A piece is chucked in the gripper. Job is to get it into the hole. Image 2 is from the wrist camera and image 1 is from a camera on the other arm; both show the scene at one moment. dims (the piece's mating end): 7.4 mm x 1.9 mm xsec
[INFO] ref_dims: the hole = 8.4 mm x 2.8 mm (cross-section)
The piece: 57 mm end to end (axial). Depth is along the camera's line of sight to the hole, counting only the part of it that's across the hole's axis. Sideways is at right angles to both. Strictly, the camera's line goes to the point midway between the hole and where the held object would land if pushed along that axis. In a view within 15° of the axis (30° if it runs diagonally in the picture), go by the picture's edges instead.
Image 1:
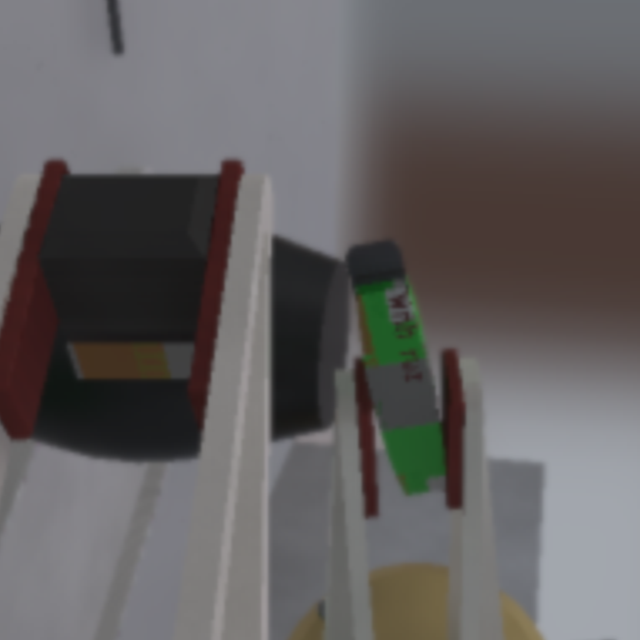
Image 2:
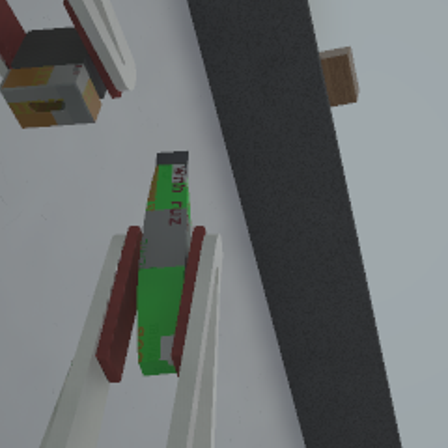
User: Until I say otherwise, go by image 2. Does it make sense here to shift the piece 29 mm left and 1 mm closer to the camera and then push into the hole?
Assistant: No. Tilt the piece's rear end 5° left and 4° farther from the camera, pivoting on its tip. Twist it 6° counterclockwise, as seen from its rear end. Then make that move, and guide it straight in.
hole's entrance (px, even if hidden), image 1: x=161, y=337
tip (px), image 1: x=371, y=247
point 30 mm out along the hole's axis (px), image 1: x=194, y=469
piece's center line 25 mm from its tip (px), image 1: x=397, y=361
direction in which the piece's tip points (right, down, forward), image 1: [-0.12, -0.74, -0.66]
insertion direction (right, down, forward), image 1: [0.00, -0.74, -0.68]
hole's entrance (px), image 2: x=47, y=107
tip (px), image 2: x=173, y=154
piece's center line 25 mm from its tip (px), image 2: x=167, y=234
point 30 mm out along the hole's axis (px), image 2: x=4, y=208
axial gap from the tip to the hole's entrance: 2 mm
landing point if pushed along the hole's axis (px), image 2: x=174, y=149
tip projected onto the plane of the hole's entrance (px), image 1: x=371, y=238
